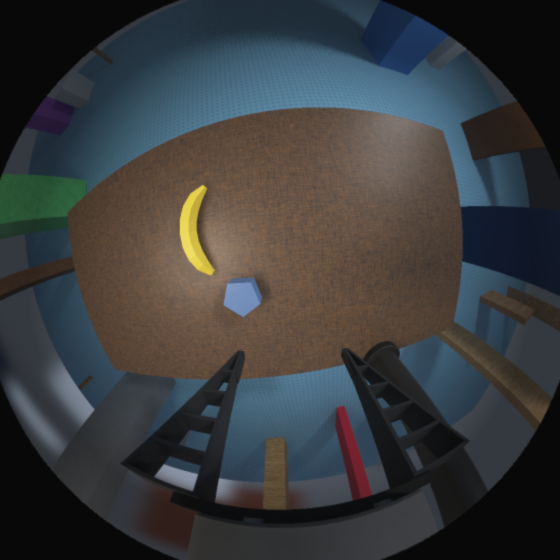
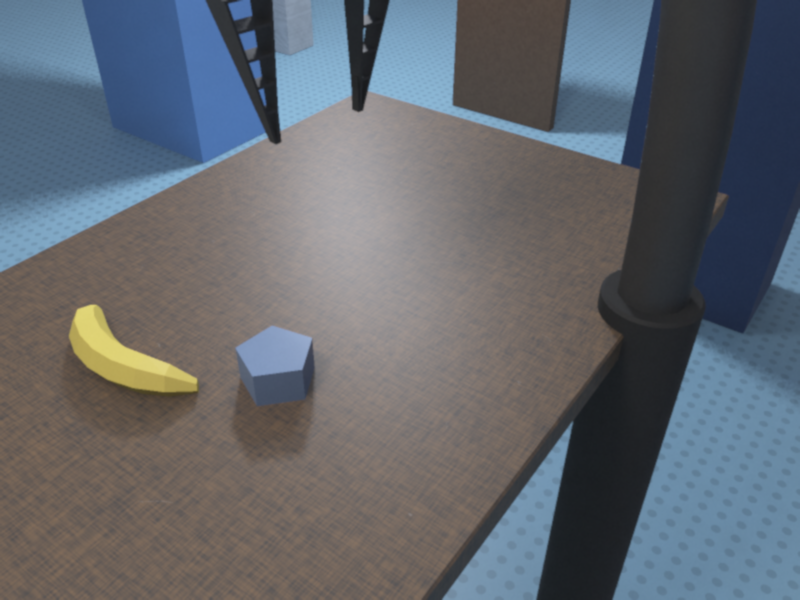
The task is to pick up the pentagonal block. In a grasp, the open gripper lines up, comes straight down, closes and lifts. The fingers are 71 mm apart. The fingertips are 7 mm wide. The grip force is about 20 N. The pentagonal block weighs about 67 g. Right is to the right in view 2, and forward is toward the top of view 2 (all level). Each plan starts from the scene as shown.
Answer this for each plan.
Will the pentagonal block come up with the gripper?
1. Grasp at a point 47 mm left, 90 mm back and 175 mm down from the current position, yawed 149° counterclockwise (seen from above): No.
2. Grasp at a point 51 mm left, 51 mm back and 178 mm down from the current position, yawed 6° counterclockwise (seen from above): Yes.
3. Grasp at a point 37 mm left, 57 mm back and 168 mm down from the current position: Yes.
